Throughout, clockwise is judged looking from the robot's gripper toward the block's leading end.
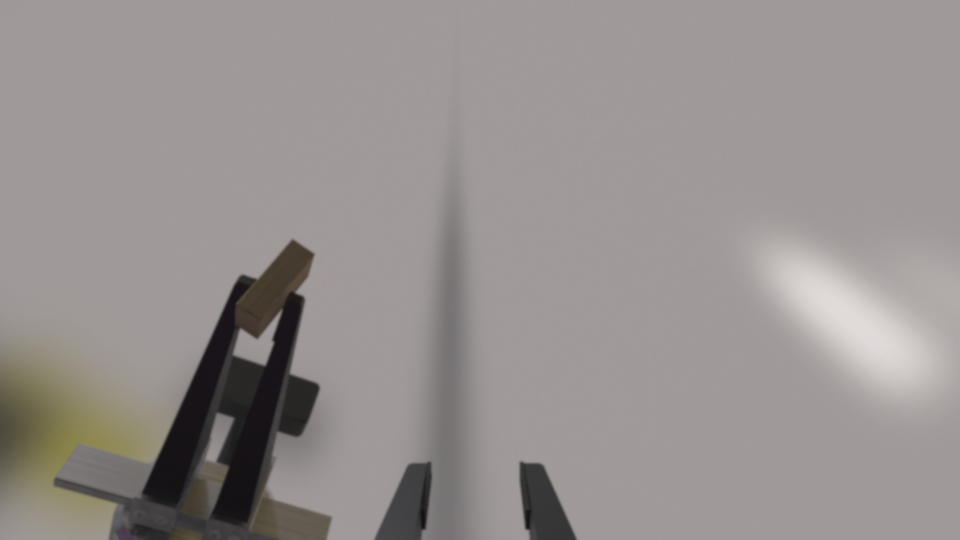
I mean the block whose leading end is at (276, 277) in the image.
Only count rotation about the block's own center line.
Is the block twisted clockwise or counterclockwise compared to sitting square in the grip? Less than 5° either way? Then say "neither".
Counterclockwise
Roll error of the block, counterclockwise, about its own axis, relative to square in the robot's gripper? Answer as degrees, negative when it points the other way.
15
